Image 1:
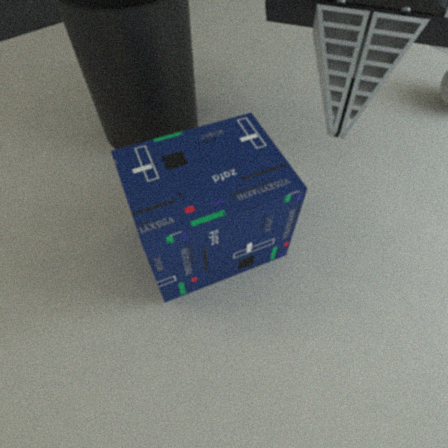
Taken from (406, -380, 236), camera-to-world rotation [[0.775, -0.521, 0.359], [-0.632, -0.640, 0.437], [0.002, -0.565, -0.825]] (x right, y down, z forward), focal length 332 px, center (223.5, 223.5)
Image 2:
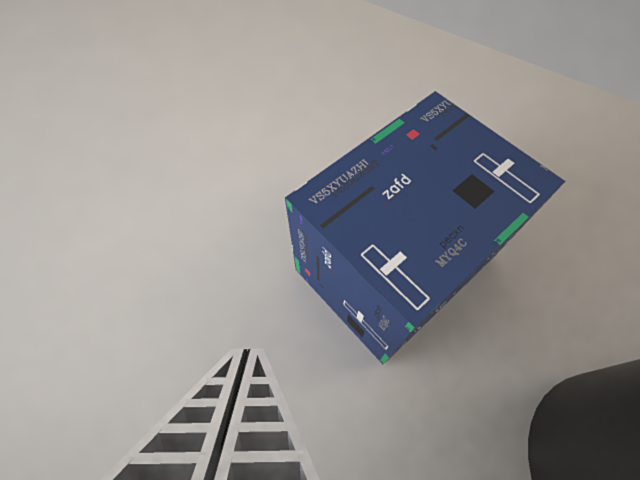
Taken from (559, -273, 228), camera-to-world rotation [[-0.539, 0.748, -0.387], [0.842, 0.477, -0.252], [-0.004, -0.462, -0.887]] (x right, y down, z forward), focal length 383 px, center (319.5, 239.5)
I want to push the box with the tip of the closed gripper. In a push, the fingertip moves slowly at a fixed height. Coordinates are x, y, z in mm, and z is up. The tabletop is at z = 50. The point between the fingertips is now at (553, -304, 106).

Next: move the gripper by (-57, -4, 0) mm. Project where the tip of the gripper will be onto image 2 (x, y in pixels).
(334, 221)

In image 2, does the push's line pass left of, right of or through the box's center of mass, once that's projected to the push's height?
Left of it

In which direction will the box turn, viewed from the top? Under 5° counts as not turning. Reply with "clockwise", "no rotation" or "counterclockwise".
clockwise
